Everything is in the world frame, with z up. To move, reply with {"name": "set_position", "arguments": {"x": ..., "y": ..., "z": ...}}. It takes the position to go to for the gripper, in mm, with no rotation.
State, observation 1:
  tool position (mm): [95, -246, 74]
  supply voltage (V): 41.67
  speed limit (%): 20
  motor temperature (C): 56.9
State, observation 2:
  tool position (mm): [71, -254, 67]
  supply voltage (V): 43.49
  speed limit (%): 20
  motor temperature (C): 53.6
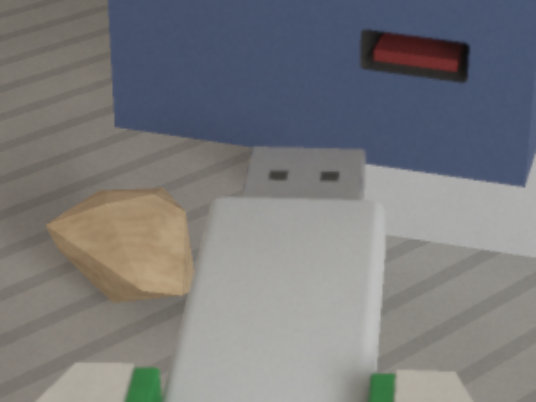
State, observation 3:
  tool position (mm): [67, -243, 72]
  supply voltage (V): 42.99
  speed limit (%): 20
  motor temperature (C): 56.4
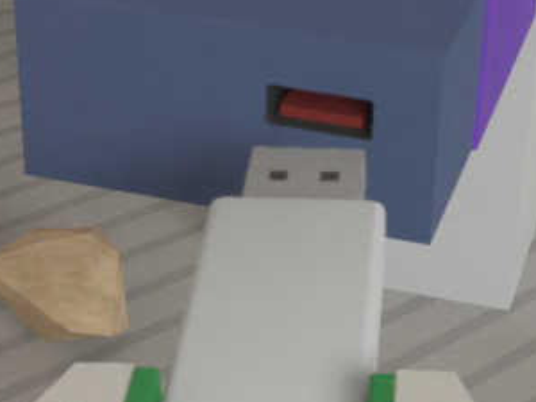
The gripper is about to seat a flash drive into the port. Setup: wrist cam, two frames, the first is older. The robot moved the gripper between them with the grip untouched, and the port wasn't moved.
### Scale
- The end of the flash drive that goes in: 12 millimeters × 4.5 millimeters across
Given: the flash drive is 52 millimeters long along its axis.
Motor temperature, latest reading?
56.4 C

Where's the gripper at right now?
[67, -243, 72]
